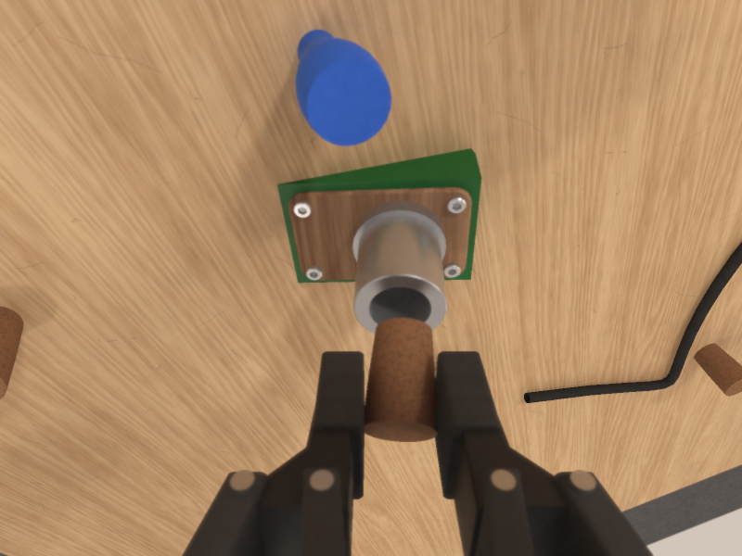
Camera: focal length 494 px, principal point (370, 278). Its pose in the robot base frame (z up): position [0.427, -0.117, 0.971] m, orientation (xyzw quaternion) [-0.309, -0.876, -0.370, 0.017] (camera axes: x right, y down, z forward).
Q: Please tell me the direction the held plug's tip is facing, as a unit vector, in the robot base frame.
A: [-0.42, -0.06, -0.90]
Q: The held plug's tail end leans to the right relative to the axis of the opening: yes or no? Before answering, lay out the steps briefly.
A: Tip at (403, 331)
20 mm back along its center line: (400, 397)
If it were straight, that would be at (405, 387)
The difference has a component of 4.3 px to the left
At about 3.74 px/mm, that's 4.3 / 3.74 = 1.1 mm
Its tail end leans asin(1.1 / 20) = 3° that way, so its tip points to the right
So: No
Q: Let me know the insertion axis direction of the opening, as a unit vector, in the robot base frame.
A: [-0.25, 0.14, -0.96]
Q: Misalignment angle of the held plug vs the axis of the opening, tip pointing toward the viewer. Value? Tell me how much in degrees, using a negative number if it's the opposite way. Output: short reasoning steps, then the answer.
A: If it were straight, the held plug would be seen about 48° from end-on
It's seen about 64° from end-on
Its tail end leans 64 - 48 = 16° away from the viewer, so its tip points toward the viewer
So: 16
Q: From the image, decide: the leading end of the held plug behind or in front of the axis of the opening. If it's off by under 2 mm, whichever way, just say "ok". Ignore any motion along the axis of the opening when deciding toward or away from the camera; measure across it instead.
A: In front
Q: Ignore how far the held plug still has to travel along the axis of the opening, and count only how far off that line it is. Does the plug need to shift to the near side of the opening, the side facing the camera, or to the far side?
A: far
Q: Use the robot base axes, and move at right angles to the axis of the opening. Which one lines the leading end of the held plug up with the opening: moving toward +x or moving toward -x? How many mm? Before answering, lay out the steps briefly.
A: Move to the right ≈ -1.1 mm, along [-0.83, 0.48, 0.29]
Move away from the viewer ≈ 2.5 mm, along [0.50, 0.87, 0.00]
x: -1.1 × -0.83 + 2.5 × 0.5 = 2.2 mm
So: 2.2 mm +x
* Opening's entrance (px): (400, 309)
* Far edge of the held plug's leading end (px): (404, 343)
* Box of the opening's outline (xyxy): [368, 287, 431, 330]
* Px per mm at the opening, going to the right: 3.2
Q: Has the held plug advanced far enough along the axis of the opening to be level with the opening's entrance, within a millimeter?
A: No
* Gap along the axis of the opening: 11.1 mm
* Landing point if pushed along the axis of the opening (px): (403, 304)
